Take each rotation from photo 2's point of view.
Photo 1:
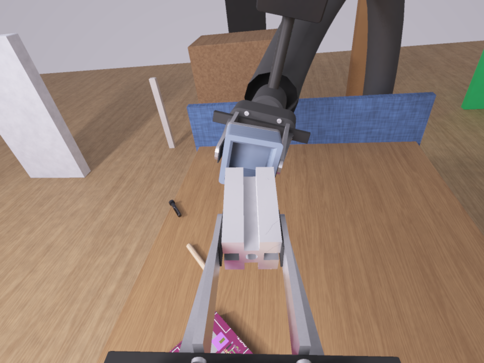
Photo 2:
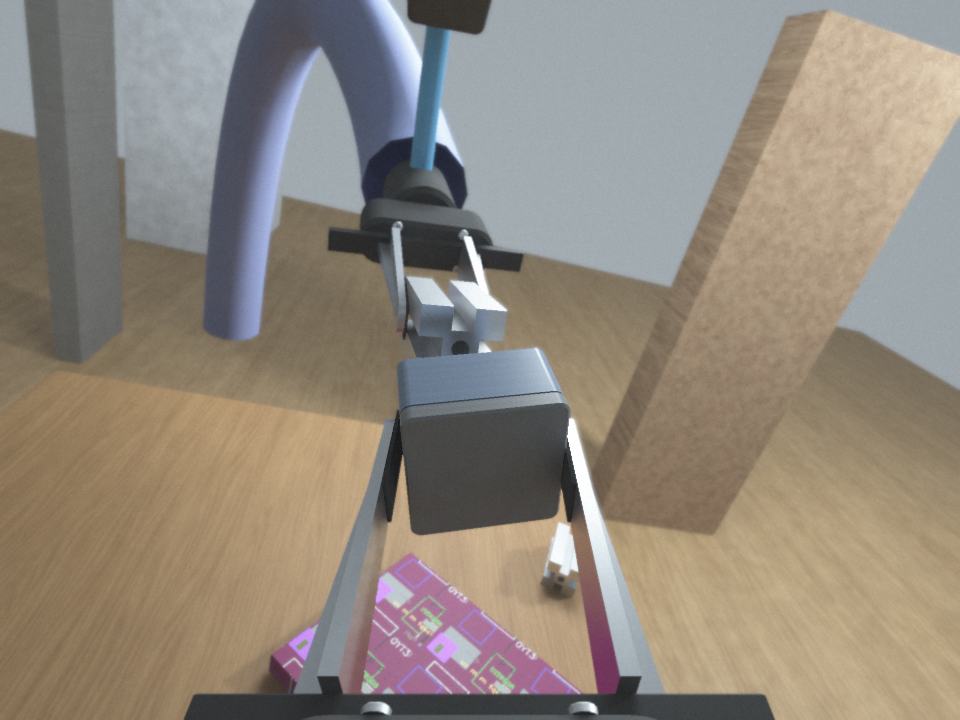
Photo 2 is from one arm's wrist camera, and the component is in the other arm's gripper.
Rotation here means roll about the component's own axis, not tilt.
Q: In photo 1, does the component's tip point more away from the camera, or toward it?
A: Away
